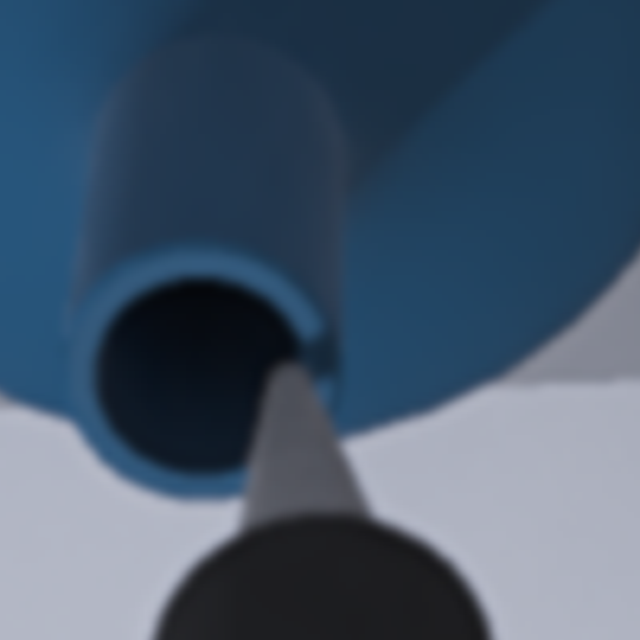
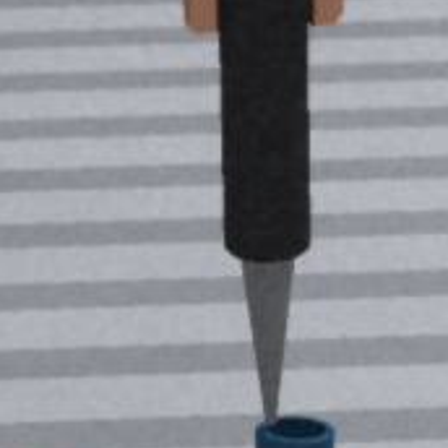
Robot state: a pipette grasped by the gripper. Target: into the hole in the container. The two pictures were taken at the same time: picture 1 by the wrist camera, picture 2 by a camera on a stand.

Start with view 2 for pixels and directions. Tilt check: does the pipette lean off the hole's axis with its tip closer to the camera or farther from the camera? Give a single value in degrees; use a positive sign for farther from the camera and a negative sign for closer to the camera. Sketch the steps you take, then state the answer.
Tip at (270, 422)
50 mm back along its center line: (265, 127)
If it were straight, that would be at (281, 127)
The difference has a component of 0.7 px closer to the camera
At about 1.71 px/mm, that's 0.7 / 1.71 = 0.4 mm
Its rear end leans asin(0.4 / 50) = 0° that way
Answer: 0
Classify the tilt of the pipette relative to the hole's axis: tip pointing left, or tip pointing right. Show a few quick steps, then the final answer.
Tip at (270, 422)
50 mm back along its center line: (265, 127)
If it were straight, that would be at (281, 127)
The difference has a component of 16.2 px left
At about 6.33 px/mm, that's 16.2 / 6.33 = 2.6 mm
Its rear end leans asin(2.6 / 50) = 3° that way, so its tip points right
Answer: right
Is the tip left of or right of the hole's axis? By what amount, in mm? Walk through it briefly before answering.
Tip at (270, 422), hole at (295, 428)
Gap along the axis ≈ 1.2 mm
Pushed straight in, it lands at (270, 429)
Its miss has a component of 24.9 px left
Scale that way ≈ 6.16 px/mm
Offset = 24.9 / 6.16 = 4.0 mm
Answer: left, 4.0 mm
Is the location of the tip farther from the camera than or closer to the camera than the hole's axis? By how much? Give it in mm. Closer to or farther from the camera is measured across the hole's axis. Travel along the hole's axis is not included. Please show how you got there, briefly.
View 2: tip at (270, 422), hole at (295, 428)
View 1: tip at (290, 384), hole at (201, 376)
Let g be the gap along the axis, d the offset away from view 2's camera, and s the offset to the right in view 2
s ≈ -4.0 mm
In view 2 it looks 0.9 mm out along the axis: 0.94 g + 0.34 d = 0.9
In view 1 it looks 0.0 mm out along the axis: 0.37 g + 0.92 d - 0.08 s = 0.0
Solving: g = 1.3 mm, d = -0.9 mm
Answer: closer, 0.9 mm
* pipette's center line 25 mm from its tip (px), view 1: (315, 615)
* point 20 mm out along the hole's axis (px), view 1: (187, 555)
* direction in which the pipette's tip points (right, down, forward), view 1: [-0.02, -0.44, 0.90]
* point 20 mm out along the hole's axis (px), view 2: (300, 312)
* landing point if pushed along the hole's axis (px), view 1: (291, 374)
